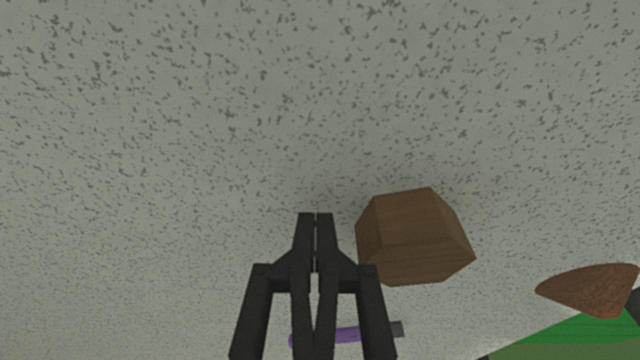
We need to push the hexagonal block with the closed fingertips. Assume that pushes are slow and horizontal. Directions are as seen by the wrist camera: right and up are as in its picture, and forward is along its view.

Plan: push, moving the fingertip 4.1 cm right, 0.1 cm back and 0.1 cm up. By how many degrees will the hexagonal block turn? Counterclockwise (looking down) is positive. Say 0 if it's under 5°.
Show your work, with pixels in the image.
The push goes from [315, 220] to [396, 219].
In the image, it goes mostly right.
The center of mass is at [408, 240]. Projected to the push's height, it's at [407, 234].
The push's line passes above the center of mass.
Pushing right, above the center of mass, turns it clockwise.
Answer: -22

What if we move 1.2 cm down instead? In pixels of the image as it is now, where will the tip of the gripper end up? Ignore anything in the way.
[315, 244]
